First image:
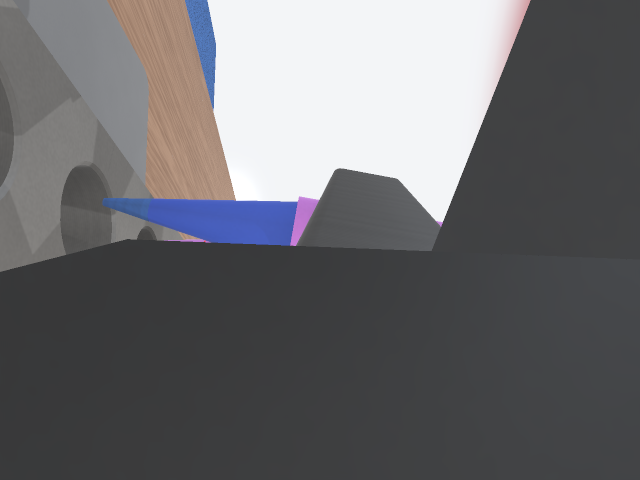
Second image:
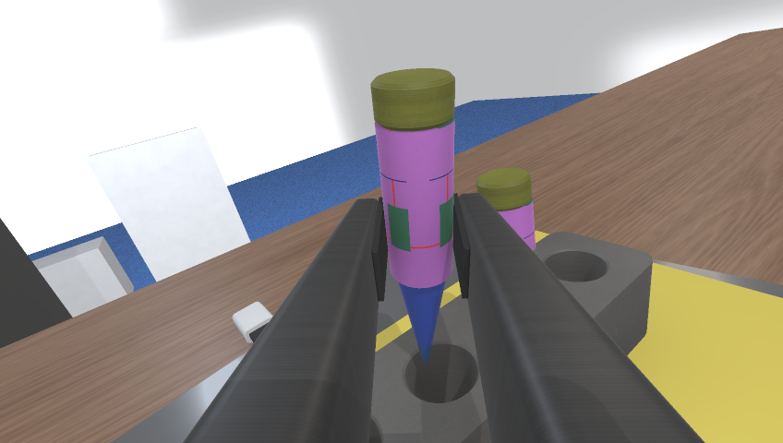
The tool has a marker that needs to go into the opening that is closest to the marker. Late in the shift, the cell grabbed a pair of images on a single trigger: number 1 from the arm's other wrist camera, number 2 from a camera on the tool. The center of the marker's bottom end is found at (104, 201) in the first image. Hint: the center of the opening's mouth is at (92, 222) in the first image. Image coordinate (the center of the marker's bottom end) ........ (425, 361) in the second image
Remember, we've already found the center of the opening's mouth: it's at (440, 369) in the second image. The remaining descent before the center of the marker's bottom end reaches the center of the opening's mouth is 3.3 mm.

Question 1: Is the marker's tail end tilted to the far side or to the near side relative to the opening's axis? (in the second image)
near side
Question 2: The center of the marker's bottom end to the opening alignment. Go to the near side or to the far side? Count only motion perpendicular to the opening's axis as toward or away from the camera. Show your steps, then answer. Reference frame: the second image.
The second image: leading end at (425, 361), opening at (440, 369)
The first image: leading end at (104, 201), opening at (92, 222)
Let g be the gap along the axis, d the offset away from the second image's camera, and s the offset to the right in the second image
s ≈ -4.3 mm
In the second image it looks 3.4 mm out along the axis: 0.68 g + 0.73 d + 0.02 s = 3.4
In the first image it looks 2.5 mm out along the axis: 0.92 g + 0.31 d + 0.24 s = 2.5
Solving: g = 3.3 mm, d = 1.7 mm
Answer: near side
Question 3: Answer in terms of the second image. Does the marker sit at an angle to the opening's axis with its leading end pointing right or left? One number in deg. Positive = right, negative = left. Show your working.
Leading end at (425, 361)
50 mm back along its center line: (420, 243)
If it were straight, that would be at (394, 234)
The difference has a component of 22.4 px right
At about 3.56 px/mm, that's 22.4 / 3.56 = 6.3 mm
Its tail end leans asin(6.3 / 50) = 7° that way, so its leading end points left
Answer: -7
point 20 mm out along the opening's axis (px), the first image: (184, 220)
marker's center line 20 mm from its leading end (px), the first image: (195, 217)
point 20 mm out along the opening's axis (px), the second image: (430, 324)
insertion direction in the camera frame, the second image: [0.22, 0.89, 0.40]
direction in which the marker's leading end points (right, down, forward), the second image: [0.08, 0.84, 0.53]
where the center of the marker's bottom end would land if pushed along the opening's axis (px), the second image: (427, 368)
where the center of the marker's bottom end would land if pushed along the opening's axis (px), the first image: (88, 202)
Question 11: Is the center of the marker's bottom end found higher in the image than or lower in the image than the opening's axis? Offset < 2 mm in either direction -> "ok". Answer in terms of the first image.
higher
